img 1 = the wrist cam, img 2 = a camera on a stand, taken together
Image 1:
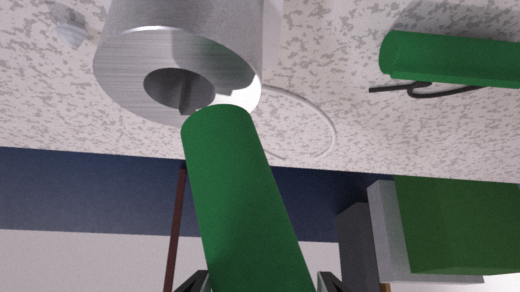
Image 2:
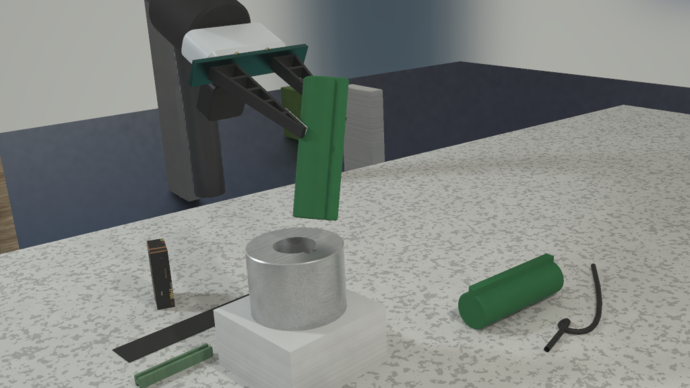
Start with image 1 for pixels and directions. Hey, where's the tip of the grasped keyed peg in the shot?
[216, 127]
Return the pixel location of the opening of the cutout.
[180, 90]
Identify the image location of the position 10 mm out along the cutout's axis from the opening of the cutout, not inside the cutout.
[177, 107]
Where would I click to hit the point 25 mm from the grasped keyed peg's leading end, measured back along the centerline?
[228, 169]
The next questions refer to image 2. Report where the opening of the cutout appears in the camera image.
[294, 245]
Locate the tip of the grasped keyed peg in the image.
[314, 218]
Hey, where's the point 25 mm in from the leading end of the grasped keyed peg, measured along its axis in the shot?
[316, 188]
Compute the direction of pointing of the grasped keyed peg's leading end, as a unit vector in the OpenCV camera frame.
[-0.08, 1.00, 0.00]
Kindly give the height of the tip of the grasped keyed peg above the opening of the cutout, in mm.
18.6
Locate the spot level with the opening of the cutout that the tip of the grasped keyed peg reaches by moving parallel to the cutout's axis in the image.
[315, 239]
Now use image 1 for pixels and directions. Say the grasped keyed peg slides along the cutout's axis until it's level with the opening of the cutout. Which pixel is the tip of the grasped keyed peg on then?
[219, 96]
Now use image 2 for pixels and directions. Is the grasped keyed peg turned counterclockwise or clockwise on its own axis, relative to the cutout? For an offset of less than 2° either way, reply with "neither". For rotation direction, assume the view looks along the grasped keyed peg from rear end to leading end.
neither
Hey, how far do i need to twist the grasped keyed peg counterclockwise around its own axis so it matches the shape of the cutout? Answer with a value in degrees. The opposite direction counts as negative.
-1
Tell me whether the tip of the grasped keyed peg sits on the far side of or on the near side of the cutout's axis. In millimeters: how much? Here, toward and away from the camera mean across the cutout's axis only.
9.1 mm to the far side
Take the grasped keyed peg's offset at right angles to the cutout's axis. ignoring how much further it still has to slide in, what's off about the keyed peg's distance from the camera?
it's too far
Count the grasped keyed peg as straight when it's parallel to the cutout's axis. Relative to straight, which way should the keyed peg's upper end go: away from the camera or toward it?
Its upper end should go toward the camera.
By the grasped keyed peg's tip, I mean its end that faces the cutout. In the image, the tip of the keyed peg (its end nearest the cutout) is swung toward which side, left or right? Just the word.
left
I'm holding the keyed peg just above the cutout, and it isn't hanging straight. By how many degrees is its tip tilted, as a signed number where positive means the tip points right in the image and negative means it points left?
-8°
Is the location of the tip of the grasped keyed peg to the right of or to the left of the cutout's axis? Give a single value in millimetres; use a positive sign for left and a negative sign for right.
-17.6
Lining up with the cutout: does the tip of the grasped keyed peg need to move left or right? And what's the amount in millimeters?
17.6 mm left
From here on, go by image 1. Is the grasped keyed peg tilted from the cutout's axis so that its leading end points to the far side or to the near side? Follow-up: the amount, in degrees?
12° to the far side
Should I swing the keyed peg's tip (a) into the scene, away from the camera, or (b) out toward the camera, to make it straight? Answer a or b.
b
